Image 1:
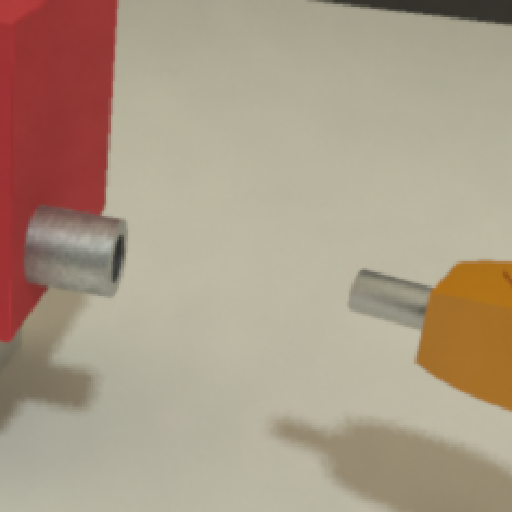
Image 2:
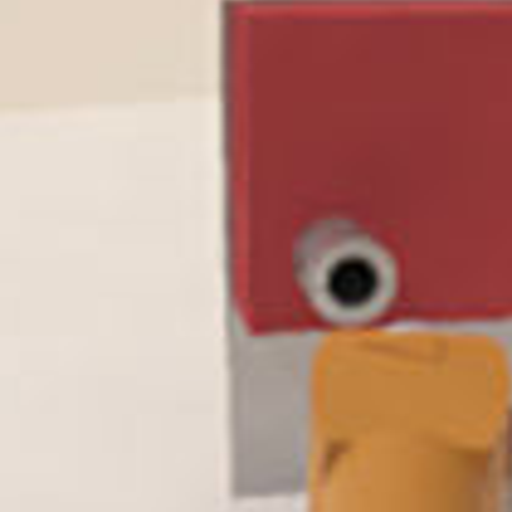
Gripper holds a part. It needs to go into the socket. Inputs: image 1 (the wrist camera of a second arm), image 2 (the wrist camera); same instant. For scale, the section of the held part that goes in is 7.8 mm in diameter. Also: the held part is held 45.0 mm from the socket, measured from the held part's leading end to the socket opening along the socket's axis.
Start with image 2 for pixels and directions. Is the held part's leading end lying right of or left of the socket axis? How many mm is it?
left, 1.6 mm
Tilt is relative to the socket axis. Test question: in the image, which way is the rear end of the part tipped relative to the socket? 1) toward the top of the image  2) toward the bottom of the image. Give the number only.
1
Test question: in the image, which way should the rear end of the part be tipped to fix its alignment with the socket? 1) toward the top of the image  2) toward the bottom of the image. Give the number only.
2
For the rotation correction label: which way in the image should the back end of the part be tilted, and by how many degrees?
Right, 15°
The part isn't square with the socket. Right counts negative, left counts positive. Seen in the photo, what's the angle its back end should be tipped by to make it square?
-15°
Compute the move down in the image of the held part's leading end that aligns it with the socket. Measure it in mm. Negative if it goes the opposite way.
3.2
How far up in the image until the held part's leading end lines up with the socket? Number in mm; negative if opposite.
-3.2
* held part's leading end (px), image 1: (356, 289)
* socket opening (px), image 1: (117, 259)
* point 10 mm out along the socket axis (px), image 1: (169, 268)
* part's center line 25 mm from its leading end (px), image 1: (491, 326)
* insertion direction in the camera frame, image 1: [-0.97, -0.20, 0.13]
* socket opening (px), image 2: (353, 282)
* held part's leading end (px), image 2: (412, 347)
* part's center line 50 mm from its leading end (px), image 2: (406, 484)
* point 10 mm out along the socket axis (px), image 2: (366, 298)
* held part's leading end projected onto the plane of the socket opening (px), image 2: (343, 264)
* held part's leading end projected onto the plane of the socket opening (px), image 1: (116, 246)
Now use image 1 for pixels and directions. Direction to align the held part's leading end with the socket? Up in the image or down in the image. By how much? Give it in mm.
down, 2.2 mm
